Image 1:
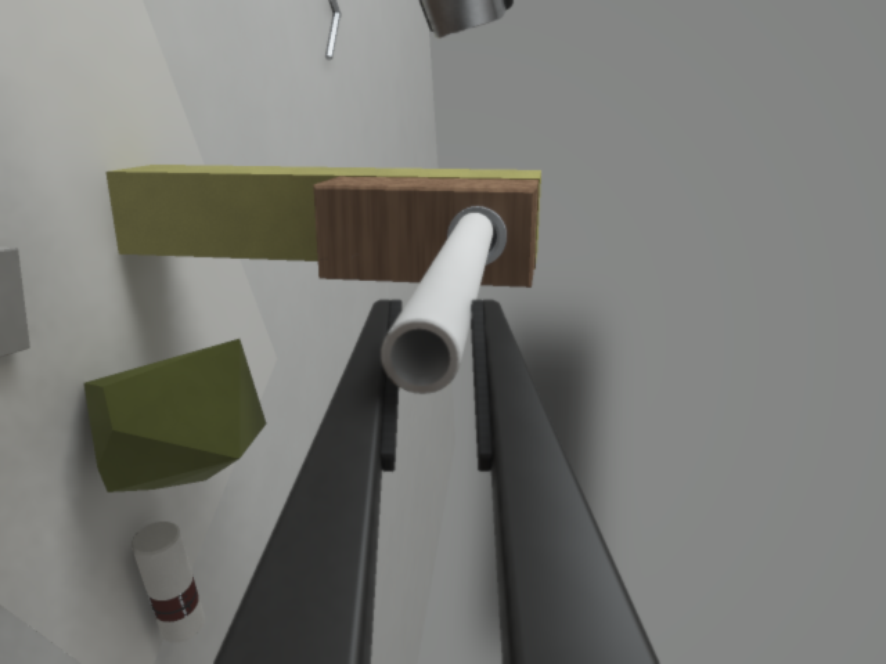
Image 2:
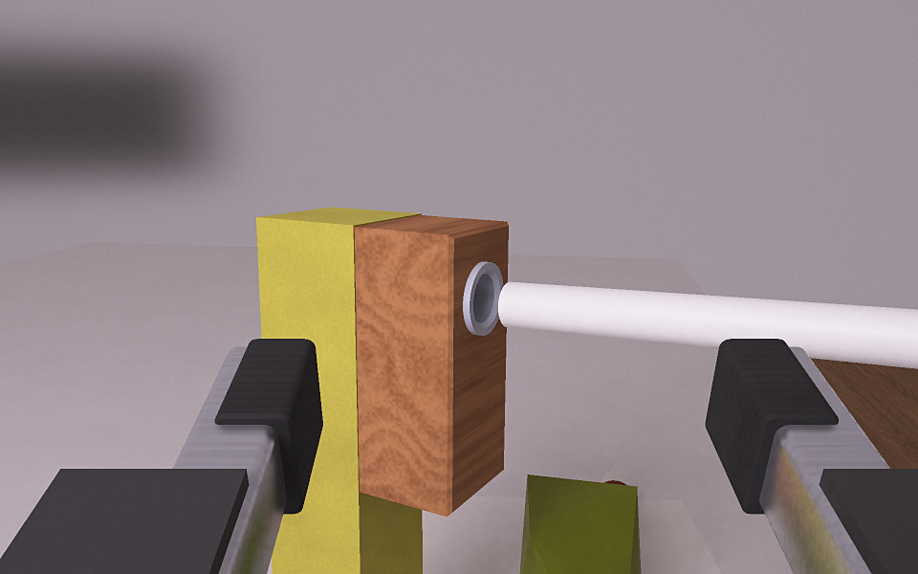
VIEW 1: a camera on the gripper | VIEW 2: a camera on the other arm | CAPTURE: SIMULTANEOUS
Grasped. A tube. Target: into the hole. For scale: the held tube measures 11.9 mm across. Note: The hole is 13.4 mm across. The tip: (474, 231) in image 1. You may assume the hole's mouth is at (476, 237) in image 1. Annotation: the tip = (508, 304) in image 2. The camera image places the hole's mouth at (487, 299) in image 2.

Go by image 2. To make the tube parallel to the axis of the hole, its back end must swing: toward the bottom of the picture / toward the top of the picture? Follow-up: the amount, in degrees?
2° down
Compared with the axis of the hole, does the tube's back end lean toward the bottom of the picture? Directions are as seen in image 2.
No
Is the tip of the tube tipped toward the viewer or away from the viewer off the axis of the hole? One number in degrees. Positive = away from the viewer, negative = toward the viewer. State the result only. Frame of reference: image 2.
2
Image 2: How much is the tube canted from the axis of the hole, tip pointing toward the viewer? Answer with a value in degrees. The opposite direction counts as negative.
-2
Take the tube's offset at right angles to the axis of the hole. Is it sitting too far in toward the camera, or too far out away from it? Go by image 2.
Too far in toward the camera
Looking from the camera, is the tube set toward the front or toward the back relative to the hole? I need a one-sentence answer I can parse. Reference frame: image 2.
It is set toward the front.
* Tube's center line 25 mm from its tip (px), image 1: (469, 244)
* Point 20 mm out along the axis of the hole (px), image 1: (469, 249)
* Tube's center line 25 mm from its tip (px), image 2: (599, 312)
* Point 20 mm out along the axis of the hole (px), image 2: (556, 307)
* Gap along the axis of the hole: 8.2 mm
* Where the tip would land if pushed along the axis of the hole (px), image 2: (481, 300)
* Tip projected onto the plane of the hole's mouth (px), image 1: (477, 226)
